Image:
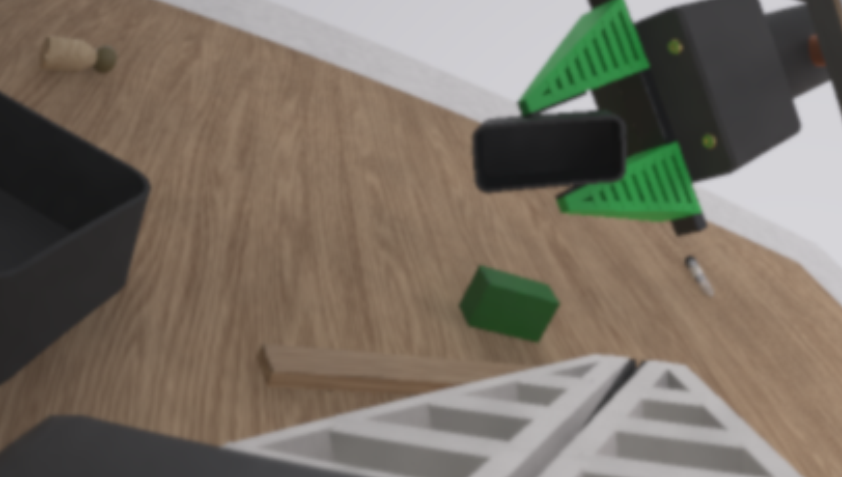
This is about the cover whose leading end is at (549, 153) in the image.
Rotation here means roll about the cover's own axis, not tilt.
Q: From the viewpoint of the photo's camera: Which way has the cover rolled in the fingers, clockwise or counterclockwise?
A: clockwise
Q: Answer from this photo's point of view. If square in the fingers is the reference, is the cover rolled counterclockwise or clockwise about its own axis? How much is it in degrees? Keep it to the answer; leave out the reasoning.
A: clockwise, 18.5 degrees
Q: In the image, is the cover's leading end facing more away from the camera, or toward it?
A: toward
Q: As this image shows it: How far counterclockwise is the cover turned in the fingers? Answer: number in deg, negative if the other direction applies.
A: -18.5
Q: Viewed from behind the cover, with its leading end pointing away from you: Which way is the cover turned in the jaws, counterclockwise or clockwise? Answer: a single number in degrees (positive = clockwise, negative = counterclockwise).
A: -18.5
